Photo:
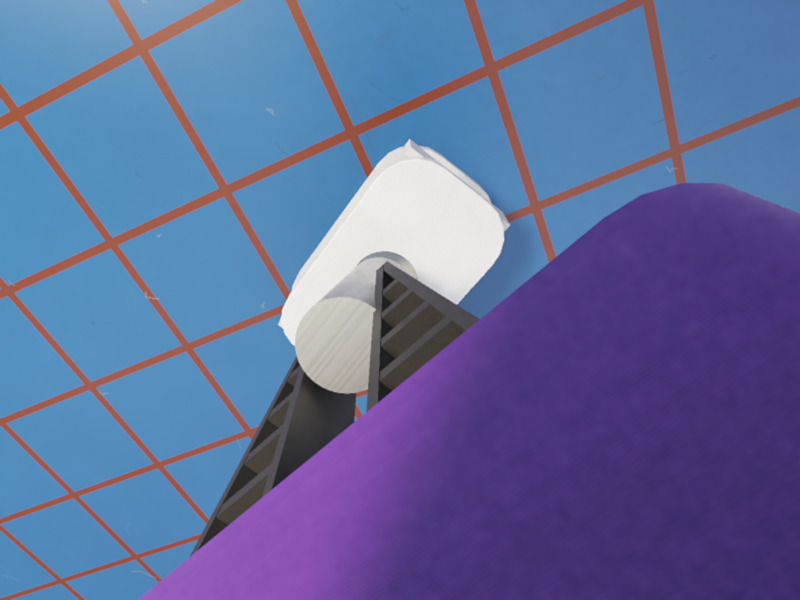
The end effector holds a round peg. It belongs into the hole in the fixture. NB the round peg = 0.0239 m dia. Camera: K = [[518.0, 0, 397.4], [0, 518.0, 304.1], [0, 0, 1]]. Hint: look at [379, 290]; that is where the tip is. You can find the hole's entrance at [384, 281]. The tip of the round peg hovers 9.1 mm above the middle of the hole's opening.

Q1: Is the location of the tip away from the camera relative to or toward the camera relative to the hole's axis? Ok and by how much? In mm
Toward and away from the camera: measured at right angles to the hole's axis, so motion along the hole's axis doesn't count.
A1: 0.6 mm toward
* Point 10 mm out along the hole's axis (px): [384, 293]
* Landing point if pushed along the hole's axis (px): [380, 279]
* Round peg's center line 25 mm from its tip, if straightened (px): [377, 325]
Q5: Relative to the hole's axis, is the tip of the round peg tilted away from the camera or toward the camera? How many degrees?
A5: 13° away
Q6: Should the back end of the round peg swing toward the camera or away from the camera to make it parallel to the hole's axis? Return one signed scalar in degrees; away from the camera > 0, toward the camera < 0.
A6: 13
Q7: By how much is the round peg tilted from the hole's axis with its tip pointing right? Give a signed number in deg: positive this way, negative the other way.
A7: 6
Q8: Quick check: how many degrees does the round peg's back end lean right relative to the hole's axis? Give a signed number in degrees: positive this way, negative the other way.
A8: -6
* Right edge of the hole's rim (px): [417, 284]
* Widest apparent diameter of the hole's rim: 66 px
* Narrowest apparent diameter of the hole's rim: 59 px
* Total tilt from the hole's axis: 15°
